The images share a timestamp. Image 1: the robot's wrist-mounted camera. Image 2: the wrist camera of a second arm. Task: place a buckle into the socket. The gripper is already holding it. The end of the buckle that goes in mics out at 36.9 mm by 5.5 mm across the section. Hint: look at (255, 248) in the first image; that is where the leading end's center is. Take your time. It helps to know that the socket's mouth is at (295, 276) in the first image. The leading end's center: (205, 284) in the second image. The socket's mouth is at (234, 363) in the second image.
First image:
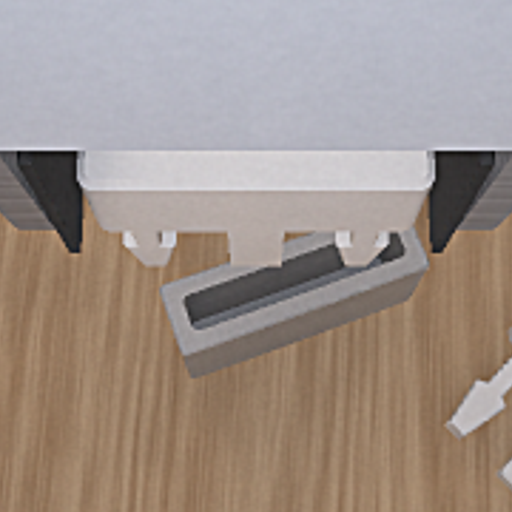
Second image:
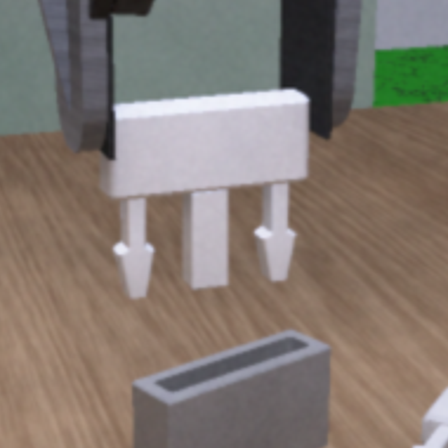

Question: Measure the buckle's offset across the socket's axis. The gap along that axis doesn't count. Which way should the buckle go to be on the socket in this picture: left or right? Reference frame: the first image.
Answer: right

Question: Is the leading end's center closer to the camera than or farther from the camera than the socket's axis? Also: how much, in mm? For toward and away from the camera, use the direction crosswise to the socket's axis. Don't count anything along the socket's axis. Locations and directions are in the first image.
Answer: closer, 1 mm

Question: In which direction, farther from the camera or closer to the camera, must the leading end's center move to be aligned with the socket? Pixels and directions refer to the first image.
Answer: farther

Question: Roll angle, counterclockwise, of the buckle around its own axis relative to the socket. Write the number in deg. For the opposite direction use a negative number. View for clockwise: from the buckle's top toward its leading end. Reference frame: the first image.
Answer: -20
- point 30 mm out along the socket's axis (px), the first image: (303, 218)
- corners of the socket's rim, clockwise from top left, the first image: (181, 296), (393, 221), (407, 255), (193, 332)
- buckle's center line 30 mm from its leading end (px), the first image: (255, 176)
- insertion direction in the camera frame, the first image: [0.00, 0.36, 0.93]
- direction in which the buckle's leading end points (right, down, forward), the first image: [0.00, 0.36, 0.93]
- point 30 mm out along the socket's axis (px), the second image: (234, 225)
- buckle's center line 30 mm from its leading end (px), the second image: (204, 138)
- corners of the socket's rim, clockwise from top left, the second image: (151, 382), (290, 335), (311, 345), (171, 393)
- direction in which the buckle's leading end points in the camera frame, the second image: [0.04, 0.95, 0.30]
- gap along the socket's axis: 19 mm
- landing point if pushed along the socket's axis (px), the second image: (205, 368)
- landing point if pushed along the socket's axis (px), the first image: (255, 281)

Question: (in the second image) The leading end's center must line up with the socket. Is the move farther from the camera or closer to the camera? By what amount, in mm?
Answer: farther, 3 mm

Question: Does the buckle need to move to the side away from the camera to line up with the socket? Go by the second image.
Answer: Yes
